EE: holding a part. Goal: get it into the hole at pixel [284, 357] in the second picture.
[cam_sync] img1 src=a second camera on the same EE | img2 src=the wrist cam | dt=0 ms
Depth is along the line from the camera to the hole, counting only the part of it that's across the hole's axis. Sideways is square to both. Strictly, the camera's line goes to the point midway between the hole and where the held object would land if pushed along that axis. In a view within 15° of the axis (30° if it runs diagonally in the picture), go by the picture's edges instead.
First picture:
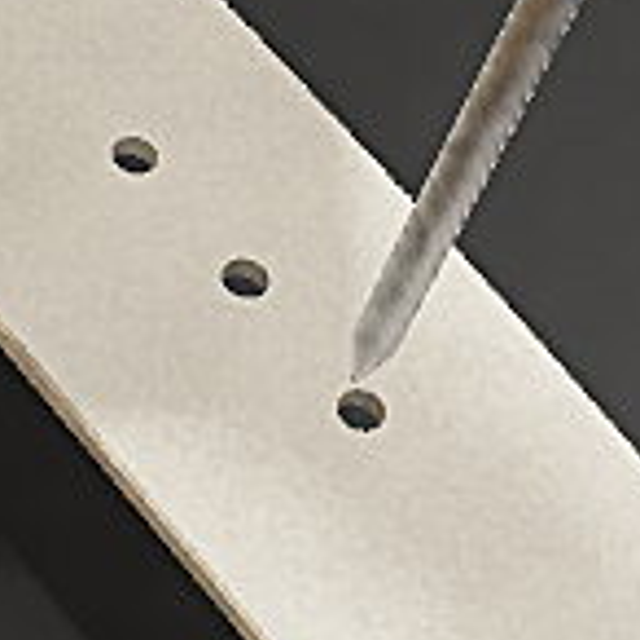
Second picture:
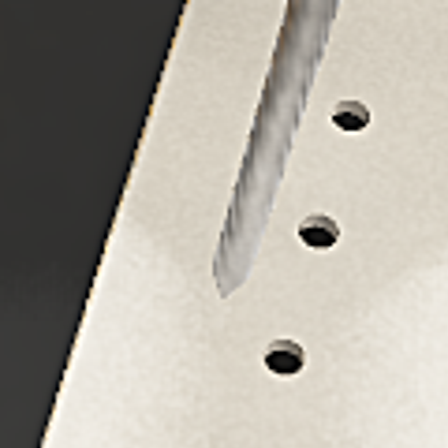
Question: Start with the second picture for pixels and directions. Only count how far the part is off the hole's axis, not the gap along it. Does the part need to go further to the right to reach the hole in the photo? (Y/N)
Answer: Y
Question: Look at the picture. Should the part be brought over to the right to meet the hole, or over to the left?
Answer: right
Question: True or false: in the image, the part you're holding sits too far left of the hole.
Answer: True
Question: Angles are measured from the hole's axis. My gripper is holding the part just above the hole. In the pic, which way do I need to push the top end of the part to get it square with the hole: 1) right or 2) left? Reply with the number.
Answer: 2
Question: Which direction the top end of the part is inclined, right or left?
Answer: It is inclined to the right.
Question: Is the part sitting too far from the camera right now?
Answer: No
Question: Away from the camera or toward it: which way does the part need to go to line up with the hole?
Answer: away
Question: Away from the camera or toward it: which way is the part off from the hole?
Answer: toward
